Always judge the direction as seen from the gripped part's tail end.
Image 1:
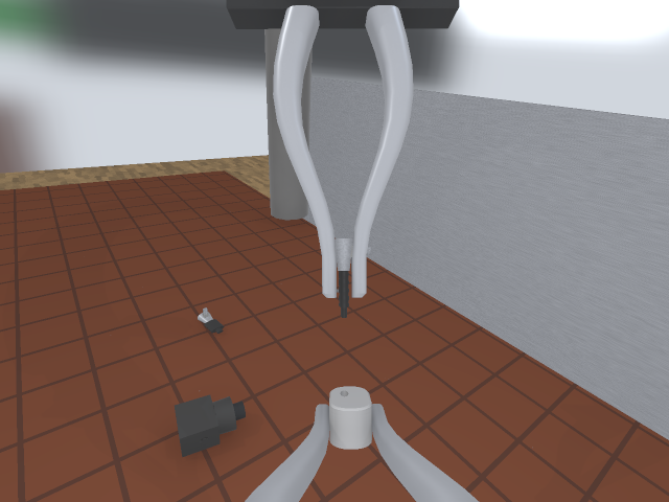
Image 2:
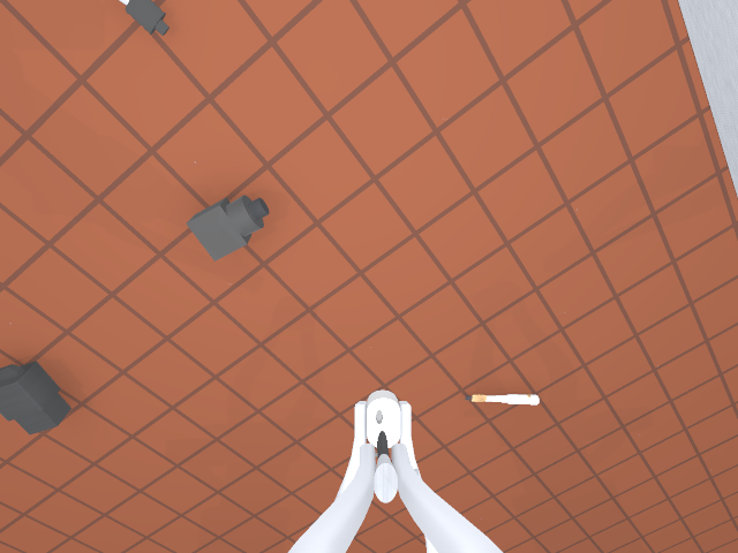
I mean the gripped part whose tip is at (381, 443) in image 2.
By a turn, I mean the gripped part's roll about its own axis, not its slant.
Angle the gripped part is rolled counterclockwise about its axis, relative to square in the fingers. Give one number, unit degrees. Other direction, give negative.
0

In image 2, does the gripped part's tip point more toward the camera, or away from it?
away
